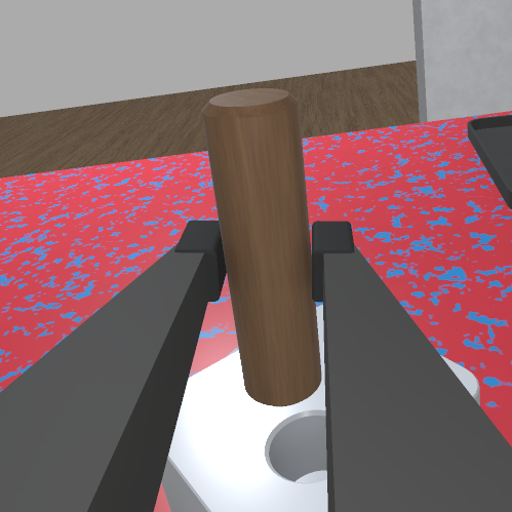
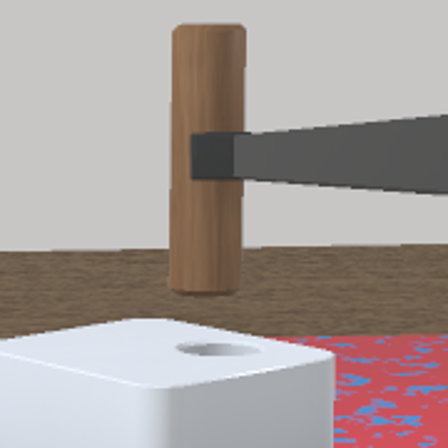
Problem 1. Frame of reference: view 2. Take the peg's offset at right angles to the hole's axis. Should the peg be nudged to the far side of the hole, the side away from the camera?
Yes
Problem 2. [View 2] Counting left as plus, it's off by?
4 mm
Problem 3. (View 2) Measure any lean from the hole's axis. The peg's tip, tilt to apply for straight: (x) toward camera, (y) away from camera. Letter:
y
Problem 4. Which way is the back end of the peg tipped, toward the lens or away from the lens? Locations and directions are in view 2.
Away from the lens
